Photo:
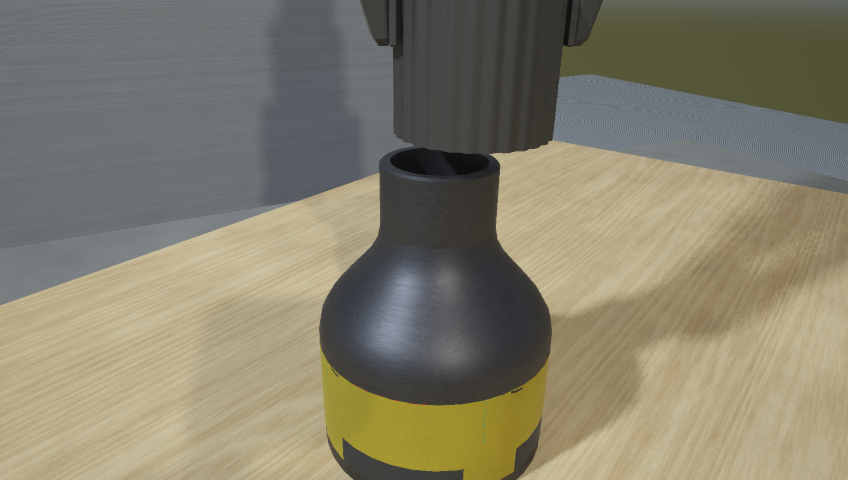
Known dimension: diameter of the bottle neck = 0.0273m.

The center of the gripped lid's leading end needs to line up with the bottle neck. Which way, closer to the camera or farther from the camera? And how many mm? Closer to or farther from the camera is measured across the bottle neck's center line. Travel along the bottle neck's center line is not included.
farther, 2.4 mm

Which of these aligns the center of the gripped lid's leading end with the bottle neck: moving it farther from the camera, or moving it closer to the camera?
farther
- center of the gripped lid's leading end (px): (472, 132)
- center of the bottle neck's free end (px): (439, 160)
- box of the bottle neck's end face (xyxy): [381, 145, 497, 178]
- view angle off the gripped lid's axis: 76°
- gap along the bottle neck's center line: 7.2 mm
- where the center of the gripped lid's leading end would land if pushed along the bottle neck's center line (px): (471, 164)
